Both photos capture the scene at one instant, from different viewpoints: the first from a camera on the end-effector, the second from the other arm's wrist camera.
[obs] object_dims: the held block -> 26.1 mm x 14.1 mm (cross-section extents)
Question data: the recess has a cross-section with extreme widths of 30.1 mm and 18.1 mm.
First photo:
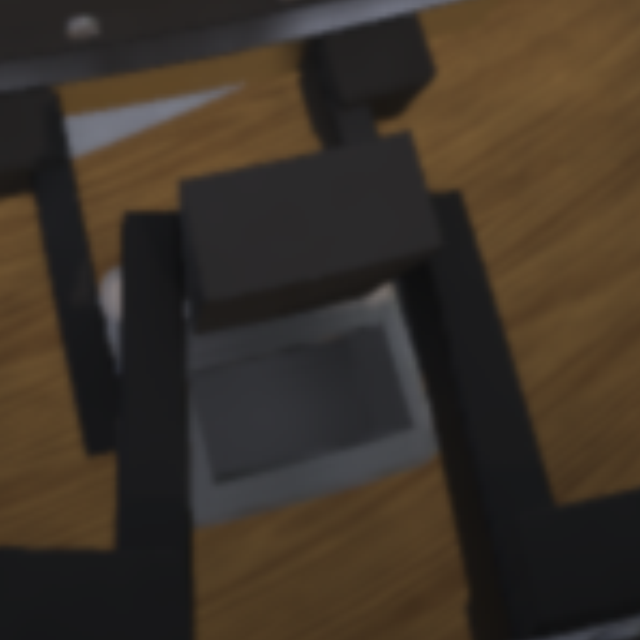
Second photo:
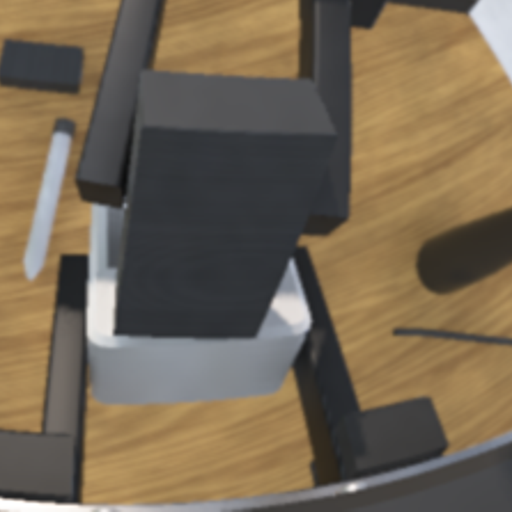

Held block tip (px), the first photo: (270, 274)
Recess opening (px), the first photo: (301, 403)
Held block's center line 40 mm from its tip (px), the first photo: (302, 229)
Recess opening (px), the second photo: (177, 235)
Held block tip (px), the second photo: (183, 309)
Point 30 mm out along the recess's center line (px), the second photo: (187, 128)
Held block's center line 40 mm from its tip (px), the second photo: (224, 153)
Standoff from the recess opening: 1.0 mm
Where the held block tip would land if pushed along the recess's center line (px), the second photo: (183, 312)
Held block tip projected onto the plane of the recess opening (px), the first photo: (269, 275)

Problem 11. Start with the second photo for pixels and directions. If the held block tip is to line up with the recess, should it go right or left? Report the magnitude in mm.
Left, 3.2 mm

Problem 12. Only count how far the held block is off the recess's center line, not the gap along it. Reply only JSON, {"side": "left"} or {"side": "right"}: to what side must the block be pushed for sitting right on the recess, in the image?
{"side": "left"}

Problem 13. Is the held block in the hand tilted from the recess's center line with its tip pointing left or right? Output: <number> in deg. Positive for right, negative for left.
-4

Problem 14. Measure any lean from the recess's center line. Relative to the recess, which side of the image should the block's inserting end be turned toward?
Right

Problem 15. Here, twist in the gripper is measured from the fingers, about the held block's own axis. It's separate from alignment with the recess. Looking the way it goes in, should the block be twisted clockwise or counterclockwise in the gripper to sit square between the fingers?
It should be twisted clockwise in the gripper.

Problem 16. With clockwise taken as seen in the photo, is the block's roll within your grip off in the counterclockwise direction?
Yes

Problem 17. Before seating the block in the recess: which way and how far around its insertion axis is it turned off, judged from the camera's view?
clockwise 2°

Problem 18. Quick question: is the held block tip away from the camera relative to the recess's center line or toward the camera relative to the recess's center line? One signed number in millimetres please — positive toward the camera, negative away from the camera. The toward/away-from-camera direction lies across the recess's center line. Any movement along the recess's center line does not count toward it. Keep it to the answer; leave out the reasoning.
20.5

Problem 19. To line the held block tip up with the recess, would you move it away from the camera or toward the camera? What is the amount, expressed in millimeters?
Away, 20.5 mm
